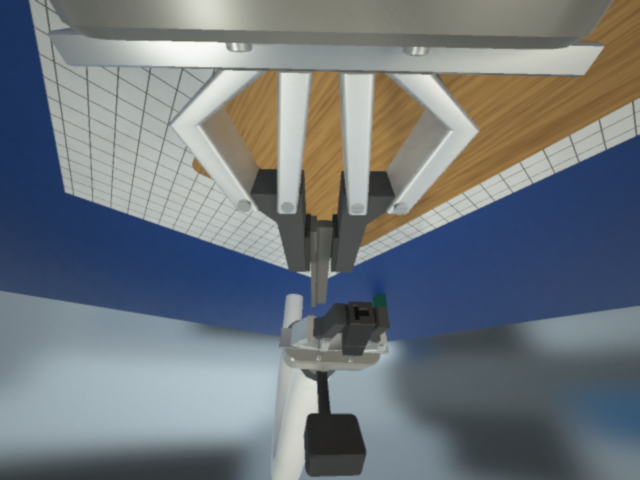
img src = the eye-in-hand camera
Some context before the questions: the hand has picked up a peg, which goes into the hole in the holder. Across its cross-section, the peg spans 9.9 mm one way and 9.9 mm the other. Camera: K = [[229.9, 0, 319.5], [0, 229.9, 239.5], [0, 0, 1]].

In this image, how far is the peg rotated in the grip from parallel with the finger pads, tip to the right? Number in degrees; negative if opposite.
0
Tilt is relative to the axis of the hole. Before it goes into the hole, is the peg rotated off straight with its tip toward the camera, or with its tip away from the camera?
It's rotated with its tip away from the camera.
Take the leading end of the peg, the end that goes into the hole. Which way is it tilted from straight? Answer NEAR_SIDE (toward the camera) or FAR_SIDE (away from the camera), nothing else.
FAR_SIDE
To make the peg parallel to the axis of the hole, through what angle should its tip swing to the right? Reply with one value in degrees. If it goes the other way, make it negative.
2
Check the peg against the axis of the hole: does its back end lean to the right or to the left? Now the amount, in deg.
Right, 2°
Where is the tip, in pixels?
(318, 300)
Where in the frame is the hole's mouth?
(361, 312)
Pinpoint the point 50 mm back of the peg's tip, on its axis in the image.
(320, 262)
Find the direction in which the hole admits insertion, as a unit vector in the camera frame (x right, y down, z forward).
[-0.02, 0.70, 0.72]
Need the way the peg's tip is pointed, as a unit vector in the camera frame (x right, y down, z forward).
[-0.02, 0.62, 0.78]
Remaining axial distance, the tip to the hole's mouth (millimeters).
9.1 mm
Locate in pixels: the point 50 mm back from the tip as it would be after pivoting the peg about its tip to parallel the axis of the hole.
(319, 255)
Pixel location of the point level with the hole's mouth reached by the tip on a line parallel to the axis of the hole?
(318, 306)
